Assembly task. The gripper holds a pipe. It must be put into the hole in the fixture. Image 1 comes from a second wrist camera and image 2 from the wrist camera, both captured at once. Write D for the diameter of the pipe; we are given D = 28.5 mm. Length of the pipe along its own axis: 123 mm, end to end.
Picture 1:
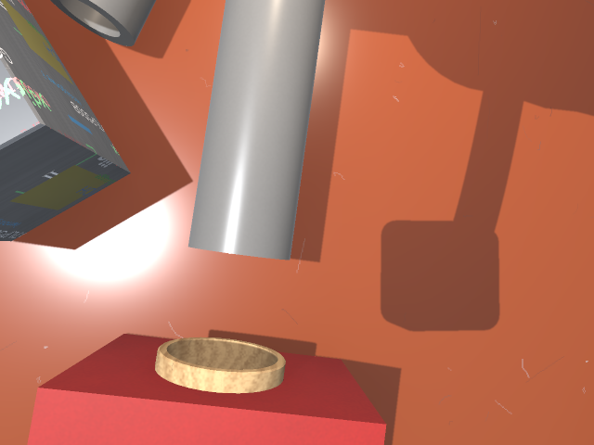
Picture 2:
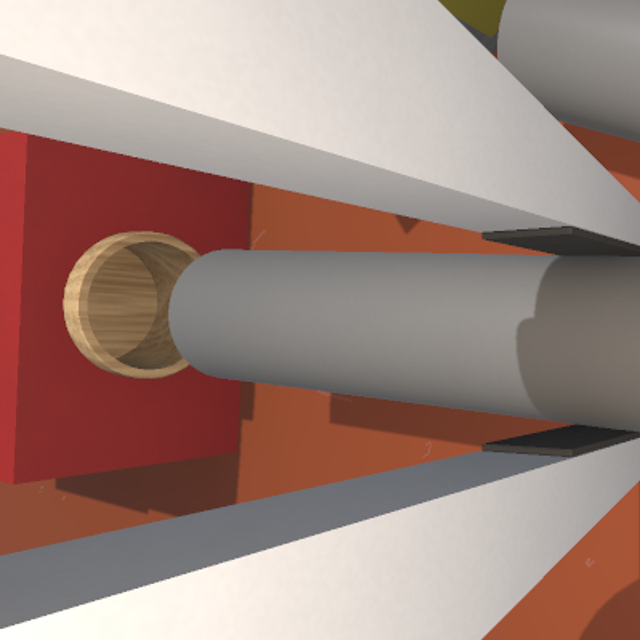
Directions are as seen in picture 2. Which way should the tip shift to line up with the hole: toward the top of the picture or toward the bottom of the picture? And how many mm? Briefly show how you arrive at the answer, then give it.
Tip at (230, 314), hole at (154, 305)
Gap along the axis ≈ 27.9 mm
Pushed straight in, it lands at (151, 307)
Its miss has a component of 1.8 px toward the bottom of the picture
Scale that way ≈ 4.19 px/mm
Offset = 1.8 / 4.19 = 0.4 mm
Answer: 0.4 mm up
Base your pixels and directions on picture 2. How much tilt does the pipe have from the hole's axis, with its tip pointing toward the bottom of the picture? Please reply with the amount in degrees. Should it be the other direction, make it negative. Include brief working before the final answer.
Tip at (230, 314)
50 mm back along its center line: (403, 326)
If it were straight, that would be at (404, 328)
The difference has a component of 1.8 px toward the top of the picture
At about 5.18 px/mm, that's 1.8 / 5.18 = 0.3 mm
Its rear end leans asin(0.3 / 50) = 0° that way
Answer: 0
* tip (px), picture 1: (240, 253)
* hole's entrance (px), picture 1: (223, 352)
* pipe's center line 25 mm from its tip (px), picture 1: (252, 166)
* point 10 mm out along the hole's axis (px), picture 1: (229, 316)
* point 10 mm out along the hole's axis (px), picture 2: (181, 308)
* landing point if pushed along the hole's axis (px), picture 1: (224, 353)
